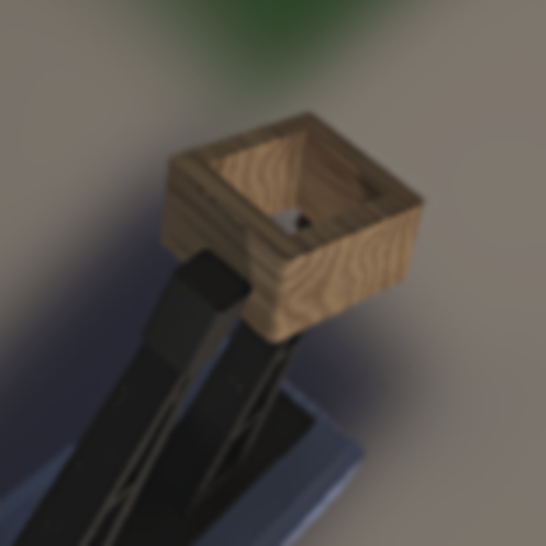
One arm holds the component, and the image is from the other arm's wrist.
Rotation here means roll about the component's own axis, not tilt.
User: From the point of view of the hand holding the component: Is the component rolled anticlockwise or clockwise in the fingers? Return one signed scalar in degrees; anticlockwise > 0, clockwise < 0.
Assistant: 15
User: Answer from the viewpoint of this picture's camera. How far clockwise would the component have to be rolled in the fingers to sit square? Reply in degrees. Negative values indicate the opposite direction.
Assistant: -15
